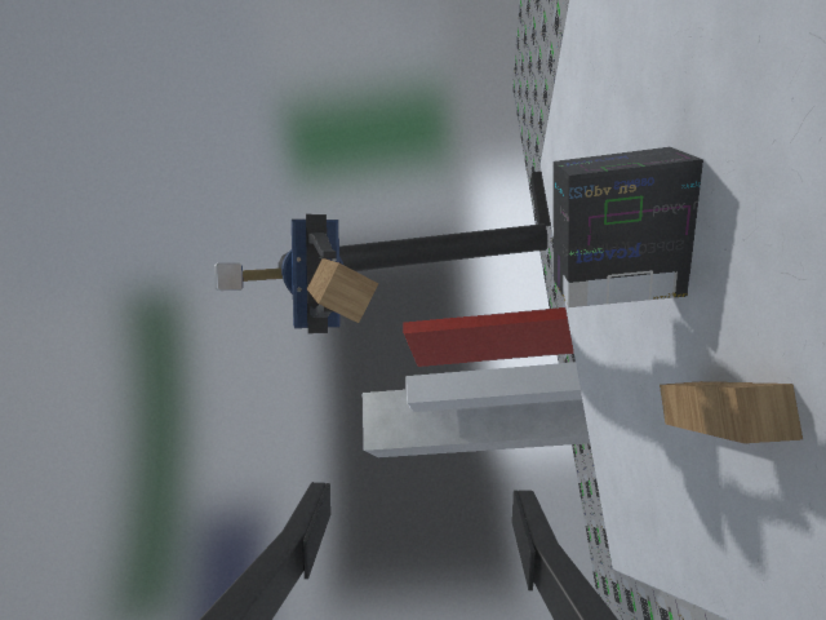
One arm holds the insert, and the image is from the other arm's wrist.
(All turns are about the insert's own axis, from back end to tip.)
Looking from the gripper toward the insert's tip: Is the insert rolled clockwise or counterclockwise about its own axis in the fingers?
counterclockwise
